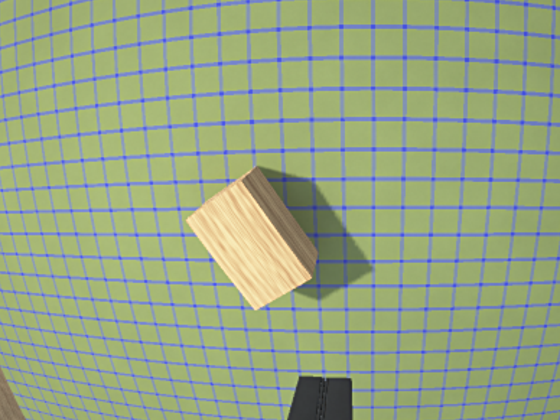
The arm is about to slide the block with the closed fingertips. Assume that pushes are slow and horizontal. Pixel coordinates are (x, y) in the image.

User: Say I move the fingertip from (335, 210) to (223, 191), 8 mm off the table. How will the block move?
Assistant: It slides, and turns counterclockwise by about 35° (seen from above).
